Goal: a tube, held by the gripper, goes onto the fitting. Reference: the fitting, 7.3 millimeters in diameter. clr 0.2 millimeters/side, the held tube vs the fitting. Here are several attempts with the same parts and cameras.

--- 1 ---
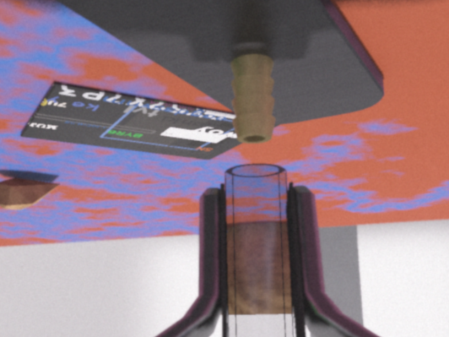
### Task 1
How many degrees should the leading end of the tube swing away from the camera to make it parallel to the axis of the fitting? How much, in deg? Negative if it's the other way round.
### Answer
0

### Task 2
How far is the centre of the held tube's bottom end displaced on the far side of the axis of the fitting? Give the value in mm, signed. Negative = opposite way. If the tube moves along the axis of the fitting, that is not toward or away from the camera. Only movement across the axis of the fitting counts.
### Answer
0.0

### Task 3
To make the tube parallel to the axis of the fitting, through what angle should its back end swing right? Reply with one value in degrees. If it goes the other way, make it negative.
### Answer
0

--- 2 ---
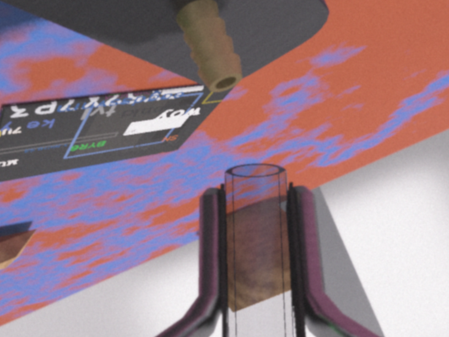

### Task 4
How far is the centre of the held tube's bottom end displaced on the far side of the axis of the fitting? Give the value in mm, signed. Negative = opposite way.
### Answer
5.3

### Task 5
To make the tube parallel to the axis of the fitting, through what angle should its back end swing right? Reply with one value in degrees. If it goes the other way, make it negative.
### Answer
20

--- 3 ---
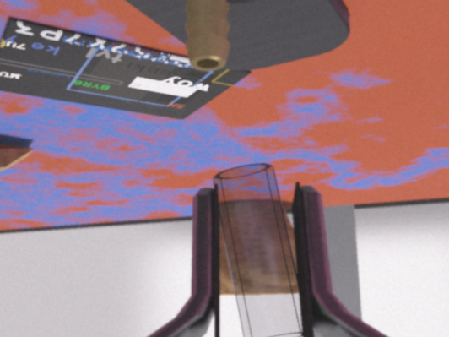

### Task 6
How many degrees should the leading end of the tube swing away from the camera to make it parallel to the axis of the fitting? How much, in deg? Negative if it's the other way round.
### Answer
2

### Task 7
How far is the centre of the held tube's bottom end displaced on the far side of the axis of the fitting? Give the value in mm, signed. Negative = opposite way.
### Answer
5.8

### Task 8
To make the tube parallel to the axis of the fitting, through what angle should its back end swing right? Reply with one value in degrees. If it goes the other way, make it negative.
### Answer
-10
